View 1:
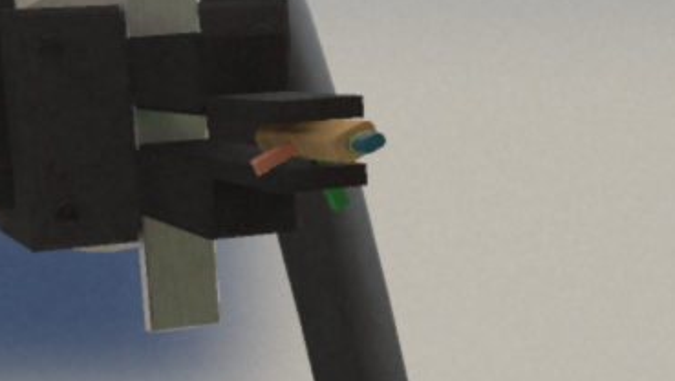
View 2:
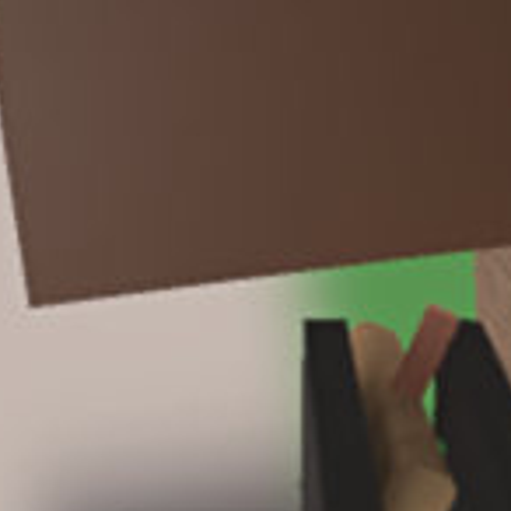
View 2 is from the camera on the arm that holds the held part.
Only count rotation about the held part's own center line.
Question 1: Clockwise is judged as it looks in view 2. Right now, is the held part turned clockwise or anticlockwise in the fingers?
Clockwise

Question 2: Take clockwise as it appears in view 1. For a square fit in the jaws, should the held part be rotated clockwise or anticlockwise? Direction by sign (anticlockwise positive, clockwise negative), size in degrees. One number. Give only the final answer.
-22

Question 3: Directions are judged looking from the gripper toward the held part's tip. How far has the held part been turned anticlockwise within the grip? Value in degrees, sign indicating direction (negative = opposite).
-22

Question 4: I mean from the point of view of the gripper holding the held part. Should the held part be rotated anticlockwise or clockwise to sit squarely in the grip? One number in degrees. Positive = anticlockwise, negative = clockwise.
22
